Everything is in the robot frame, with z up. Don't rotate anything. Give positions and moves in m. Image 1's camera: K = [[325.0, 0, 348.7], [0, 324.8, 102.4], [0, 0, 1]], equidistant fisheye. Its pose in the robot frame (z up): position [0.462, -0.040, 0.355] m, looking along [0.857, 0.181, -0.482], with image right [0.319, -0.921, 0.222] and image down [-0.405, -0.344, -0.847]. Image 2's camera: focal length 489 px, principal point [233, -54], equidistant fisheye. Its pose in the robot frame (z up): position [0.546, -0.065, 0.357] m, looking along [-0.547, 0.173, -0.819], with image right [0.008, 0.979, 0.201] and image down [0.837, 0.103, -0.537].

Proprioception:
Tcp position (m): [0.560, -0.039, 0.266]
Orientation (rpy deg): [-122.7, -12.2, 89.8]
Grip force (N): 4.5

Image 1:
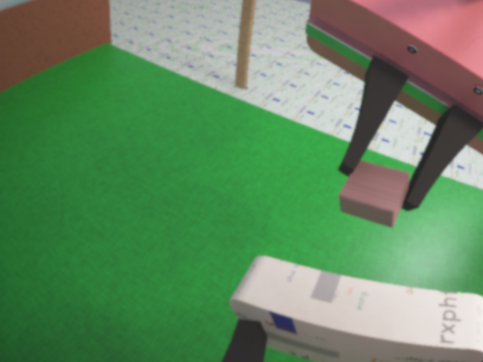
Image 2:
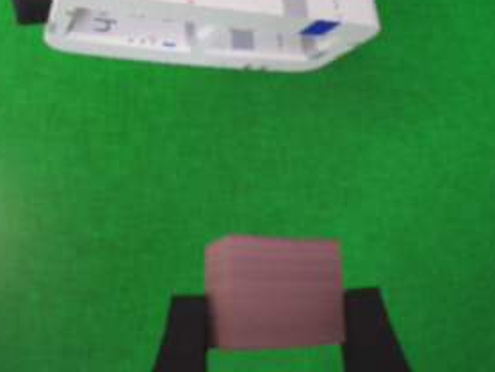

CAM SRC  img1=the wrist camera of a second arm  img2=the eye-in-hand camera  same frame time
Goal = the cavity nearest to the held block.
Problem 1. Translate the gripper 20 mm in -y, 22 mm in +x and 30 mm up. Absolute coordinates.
[0.582, -0.059, 0.296]
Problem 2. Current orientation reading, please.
[-122.7, -12.2, 89.8]
